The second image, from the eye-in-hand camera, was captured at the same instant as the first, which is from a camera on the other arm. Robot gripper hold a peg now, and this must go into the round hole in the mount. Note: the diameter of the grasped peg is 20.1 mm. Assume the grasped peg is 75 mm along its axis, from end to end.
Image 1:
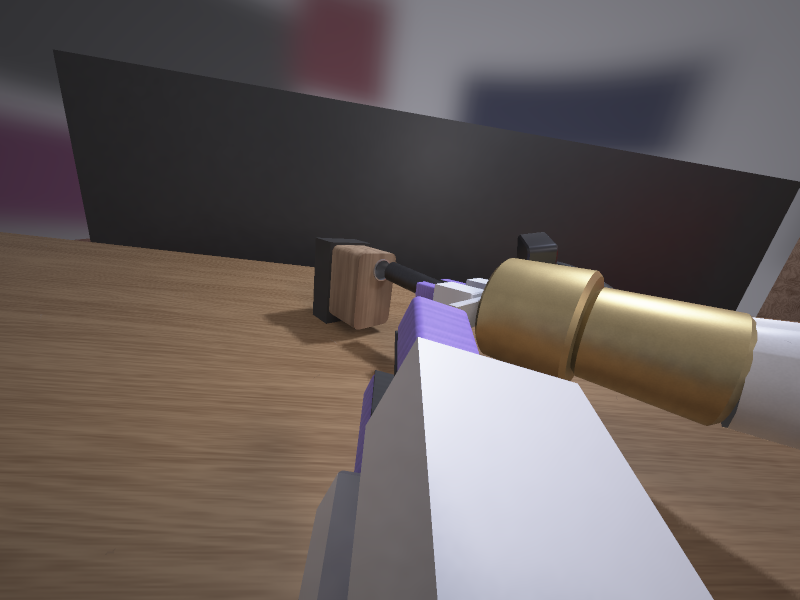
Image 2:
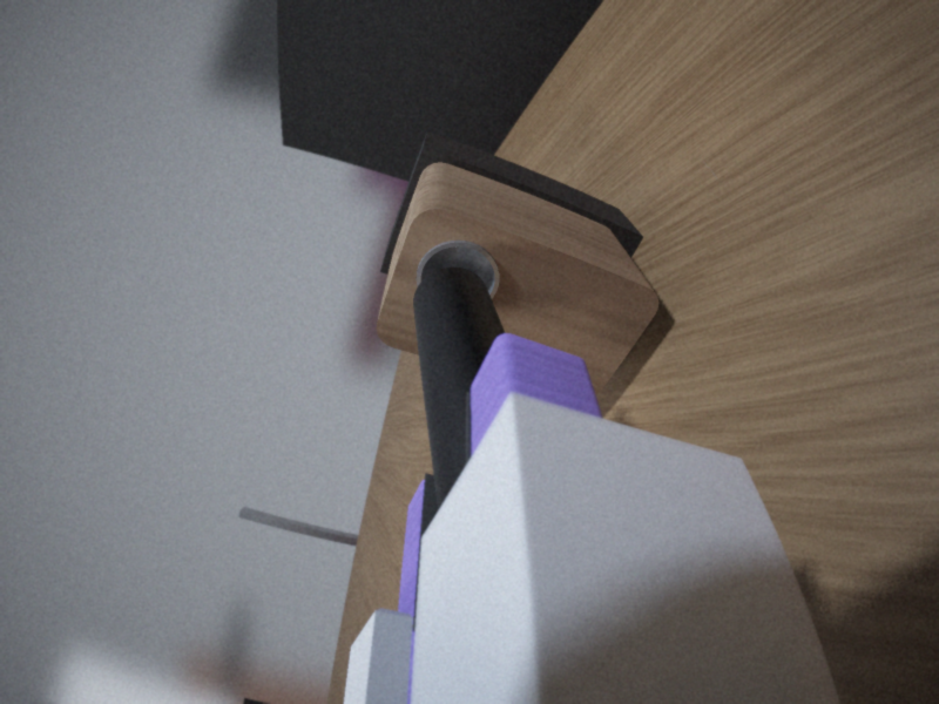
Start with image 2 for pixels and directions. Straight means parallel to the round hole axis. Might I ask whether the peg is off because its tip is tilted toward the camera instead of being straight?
No
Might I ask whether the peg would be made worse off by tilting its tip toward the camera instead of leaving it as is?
No
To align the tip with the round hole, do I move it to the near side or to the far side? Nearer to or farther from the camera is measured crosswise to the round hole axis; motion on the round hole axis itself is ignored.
far side
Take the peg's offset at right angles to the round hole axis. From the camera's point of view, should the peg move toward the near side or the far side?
Toward the far side.
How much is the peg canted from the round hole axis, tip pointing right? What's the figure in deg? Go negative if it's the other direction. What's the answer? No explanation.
-7
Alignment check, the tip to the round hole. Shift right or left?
right
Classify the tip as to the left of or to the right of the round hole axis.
left
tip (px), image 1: [391, 271]
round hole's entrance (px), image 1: [382, 270]
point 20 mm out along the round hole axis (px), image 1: [395, 274]
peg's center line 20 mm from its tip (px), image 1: [405, 277]
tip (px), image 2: [451, 301]
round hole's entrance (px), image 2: [457, 280]
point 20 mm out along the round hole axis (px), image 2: [459, 318]
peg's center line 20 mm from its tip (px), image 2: [462, 344]
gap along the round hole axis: 13.0 mm
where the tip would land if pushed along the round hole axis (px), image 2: [451, 277]
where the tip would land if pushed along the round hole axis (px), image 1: [383, 268]
